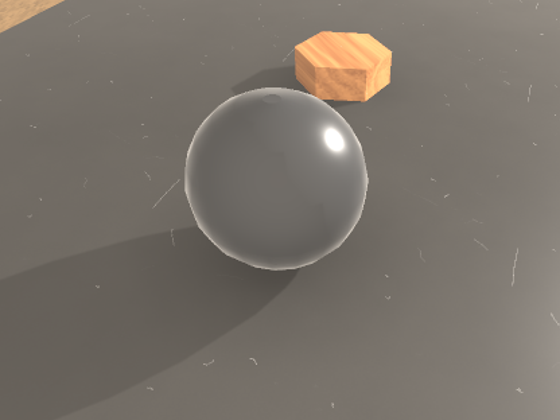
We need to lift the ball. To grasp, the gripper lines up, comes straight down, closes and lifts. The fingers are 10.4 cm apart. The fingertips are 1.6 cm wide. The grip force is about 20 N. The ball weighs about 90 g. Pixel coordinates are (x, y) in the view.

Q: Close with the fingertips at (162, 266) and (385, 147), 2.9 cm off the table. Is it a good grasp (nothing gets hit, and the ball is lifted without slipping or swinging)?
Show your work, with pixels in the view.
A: Way in: clear.
The fingers overlap it by 3.7 cm from their tips.
Width at the pads: 6.5 cm
Once gripped, the pads press on it head-on.
Weight: about 90 g
Center of mass: (278, 180), 0.7 cm horizontally from the middle of where it's gripped
The pads can hold that.
Answer: Yes
